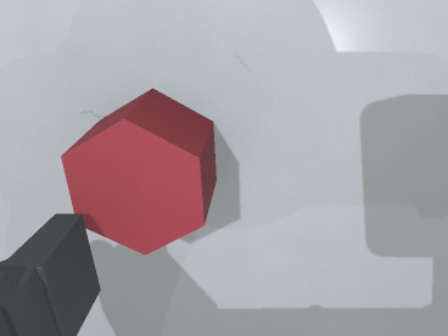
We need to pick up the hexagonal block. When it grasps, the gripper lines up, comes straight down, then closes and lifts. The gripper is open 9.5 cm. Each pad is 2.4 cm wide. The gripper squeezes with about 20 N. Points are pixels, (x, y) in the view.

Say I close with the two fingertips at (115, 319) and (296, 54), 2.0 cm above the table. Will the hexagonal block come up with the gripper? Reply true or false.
true
